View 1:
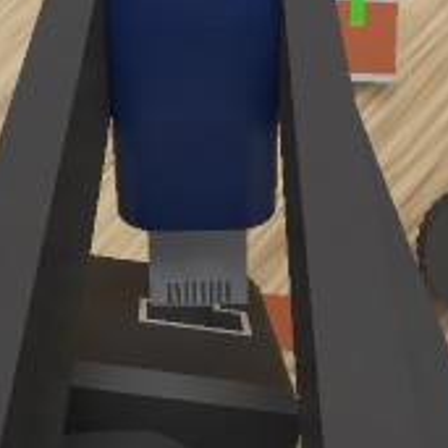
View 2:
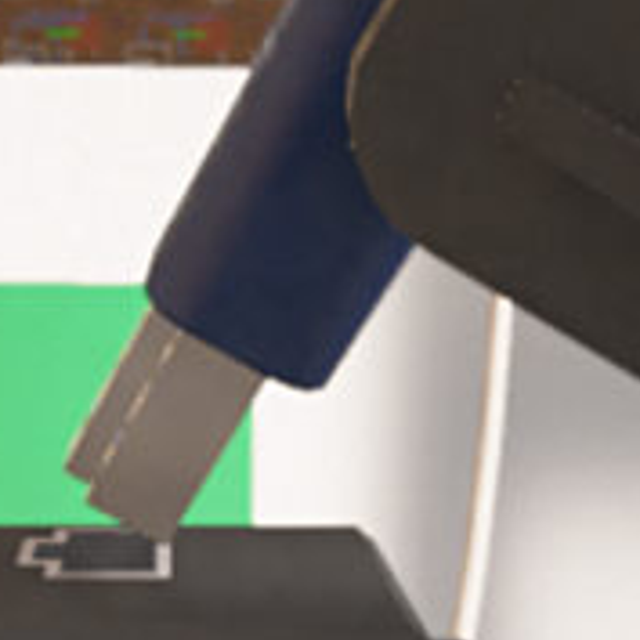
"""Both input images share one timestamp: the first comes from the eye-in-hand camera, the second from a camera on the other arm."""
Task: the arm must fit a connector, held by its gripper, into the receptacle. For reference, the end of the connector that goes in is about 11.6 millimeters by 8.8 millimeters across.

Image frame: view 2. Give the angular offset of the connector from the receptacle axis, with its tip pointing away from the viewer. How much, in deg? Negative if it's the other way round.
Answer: 13
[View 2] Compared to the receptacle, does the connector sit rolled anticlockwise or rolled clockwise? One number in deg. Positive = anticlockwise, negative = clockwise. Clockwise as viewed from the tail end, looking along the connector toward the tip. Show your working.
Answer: Across its tip, its midline runs from (78, 467) to (183, 523)
Matched to the receptacle, that would run from (78, 467) to (183, 522)
So it's rolled about 2° clockwise
Answer: -2
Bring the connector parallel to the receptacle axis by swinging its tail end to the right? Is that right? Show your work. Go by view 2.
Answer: Tip at (131, 495)
20 mm back along its center line: (270, 257)
If it were straight, that would be at (130, 212)
The difference has a component of 138.2 px to the right
At about 14.59 px/mm, that's 138.2 / 14.59 = 9.5 mm
Its tail end leans asin(9.5 / 20) = 28° that way, so its tip points to the left
Answer: no
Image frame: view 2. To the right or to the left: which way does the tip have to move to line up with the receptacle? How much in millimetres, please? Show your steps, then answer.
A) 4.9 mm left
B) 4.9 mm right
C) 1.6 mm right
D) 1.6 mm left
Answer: Tip at (131, 495), receptacle at (110, 552)
Gap along the axis ≈ 4.3 mm
Pushed straight in, it lands at (131, 552)
Its miss has a component of 21.6 px to the right
Scale that way ≈ 13.41 px/mm
Offset = 21.6 / 13.41 = 1.6 mm
Answer: D
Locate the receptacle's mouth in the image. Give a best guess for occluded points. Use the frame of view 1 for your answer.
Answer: (194, 316)
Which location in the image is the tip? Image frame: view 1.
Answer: (199, 285)
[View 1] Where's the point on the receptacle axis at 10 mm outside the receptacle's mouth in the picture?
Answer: (207, 237)
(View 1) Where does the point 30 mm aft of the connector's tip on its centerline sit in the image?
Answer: (195, 86)
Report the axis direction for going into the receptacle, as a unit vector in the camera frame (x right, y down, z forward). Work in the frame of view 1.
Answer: [-0.16, 0.99, -0.02]
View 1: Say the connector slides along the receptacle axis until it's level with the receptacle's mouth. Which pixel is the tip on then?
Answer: (194, 320)
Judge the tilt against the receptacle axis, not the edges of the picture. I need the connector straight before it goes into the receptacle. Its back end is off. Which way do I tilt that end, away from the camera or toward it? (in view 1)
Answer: Away from the camera.
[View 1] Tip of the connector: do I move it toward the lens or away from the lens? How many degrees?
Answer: Toward the lens, 30°
